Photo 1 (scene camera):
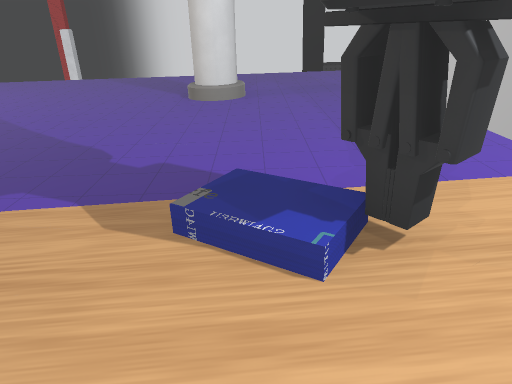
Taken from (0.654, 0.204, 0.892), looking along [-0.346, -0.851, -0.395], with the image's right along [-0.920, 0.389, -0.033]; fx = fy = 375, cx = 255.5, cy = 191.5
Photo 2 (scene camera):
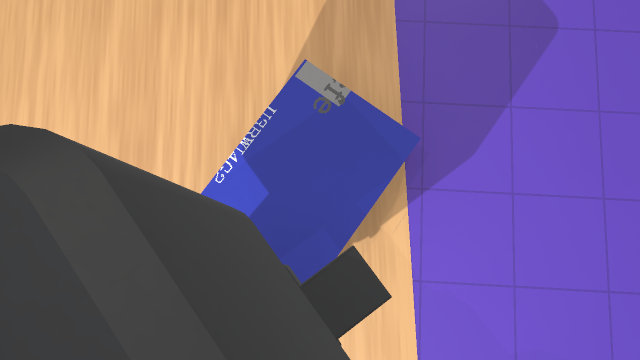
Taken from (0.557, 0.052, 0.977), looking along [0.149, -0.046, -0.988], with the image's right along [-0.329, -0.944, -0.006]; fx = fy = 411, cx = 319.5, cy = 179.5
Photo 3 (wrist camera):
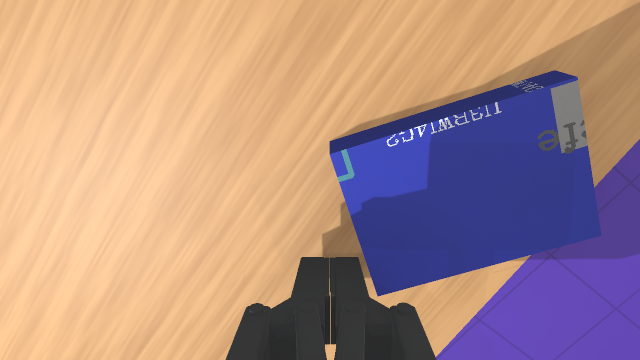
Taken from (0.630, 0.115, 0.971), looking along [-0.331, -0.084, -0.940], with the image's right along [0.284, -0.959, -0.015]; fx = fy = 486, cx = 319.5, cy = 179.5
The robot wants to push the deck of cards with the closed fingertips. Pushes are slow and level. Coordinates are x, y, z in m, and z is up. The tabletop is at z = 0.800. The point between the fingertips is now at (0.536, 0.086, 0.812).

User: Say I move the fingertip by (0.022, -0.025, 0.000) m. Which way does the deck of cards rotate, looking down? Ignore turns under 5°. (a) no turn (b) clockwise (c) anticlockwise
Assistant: c

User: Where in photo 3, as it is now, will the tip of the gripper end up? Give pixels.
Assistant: (412, 247)

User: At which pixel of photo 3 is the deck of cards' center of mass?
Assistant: (462, 187)
